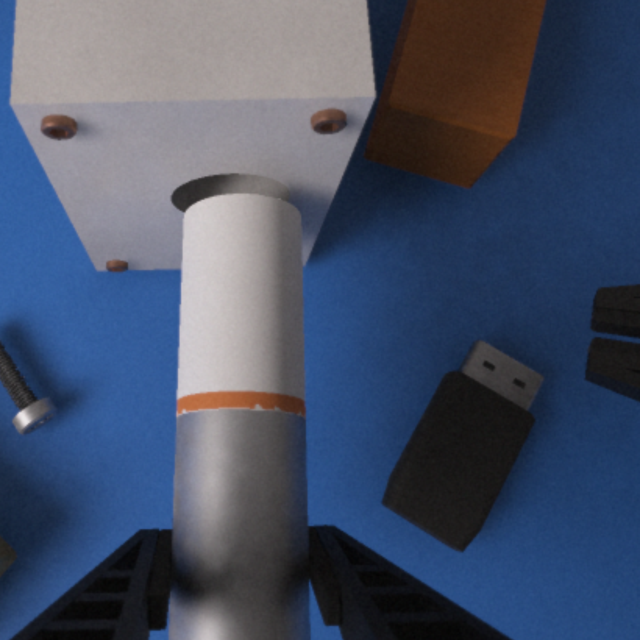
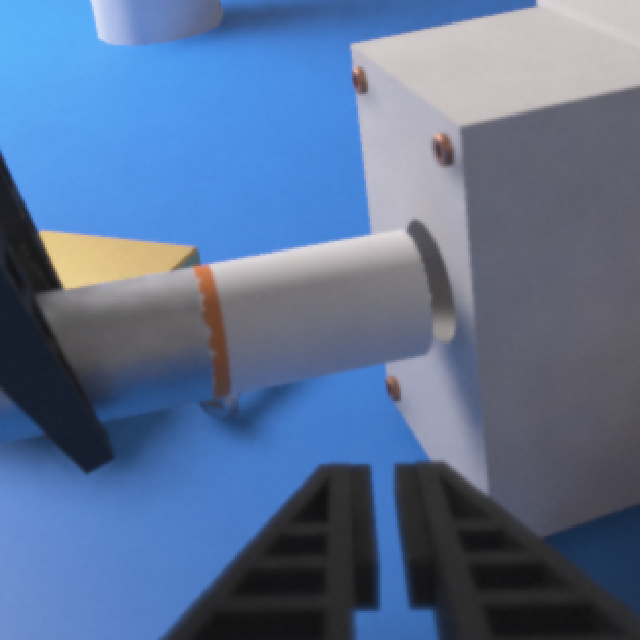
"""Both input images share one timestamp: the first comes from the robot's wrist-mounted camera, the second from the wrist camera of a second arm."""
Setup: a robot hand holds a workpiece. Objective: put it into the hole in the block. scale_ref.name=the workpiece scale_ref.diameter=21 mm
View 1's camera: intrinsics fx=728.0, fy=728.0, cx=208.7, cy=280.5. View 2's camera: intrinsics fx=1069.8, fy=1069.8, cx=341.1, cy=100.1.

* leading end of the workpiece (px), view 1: (242, 217)
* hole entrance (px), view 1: (230, 198)
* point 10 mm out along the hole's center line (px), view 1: (232, 251)
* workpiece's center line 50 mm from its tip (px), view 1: (240, 509)
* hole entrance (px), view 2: (429, 280)
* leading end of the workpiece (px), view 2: (413, 291)
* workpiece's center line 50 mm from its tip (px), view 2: (112, 349)
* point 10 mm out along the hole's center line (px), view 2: (374, 295)
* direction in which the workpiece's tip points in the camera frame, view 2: [0.96, -0.14, 0.24]
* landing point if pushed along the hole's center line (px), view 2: (433, 286)
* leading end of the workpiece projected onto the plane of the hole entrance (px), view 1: (241, 198)
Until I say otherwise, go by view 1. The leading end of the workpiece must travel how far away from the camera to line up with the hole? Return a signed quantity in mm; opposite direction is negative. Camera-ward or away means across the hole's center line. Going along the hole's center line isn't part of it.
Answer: -0.2
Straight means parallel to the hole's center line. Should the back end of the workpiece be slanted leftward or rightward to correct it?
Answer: It should be slanted rightward.
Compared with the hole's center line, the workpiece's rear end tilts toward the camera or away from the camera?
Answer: toward
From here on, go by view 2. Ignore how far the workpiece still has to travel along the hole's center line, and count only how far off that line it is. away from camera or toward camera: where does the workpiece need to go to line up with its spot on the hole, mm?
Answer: away from camera, 1.7 mm
